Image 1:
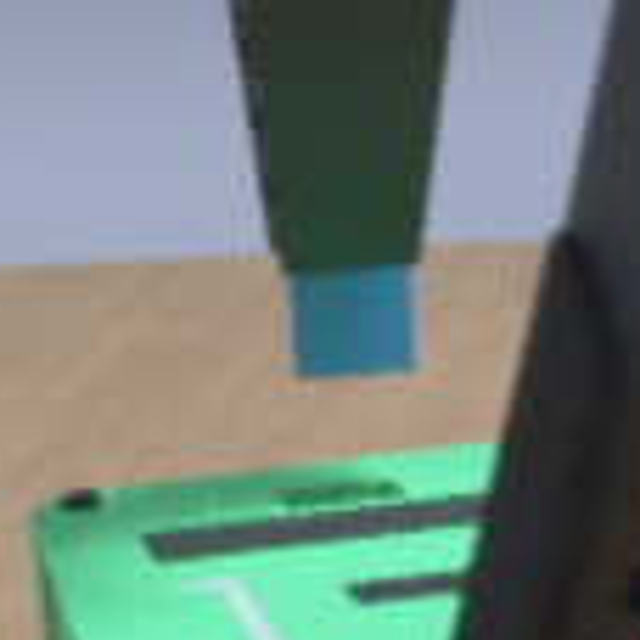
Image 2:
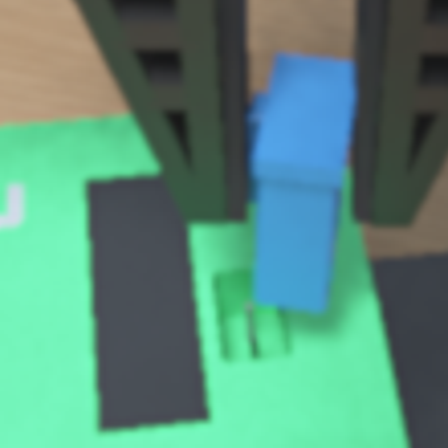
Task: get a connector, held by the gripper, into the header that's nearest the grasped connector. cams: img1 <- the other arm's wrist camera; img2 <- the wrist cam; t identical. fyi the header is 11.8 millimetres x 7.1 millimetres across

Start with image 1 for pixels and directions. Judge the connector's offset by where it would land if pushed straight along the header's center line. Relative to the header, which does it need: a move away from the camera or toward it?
toward
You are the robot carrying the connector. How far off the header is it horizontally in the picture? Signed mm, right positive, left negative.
+1.8 mm
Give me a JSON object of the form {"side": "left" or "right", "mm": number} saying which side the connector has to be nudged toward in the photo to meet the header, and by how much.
{"side": "left", "mm": 1.8}
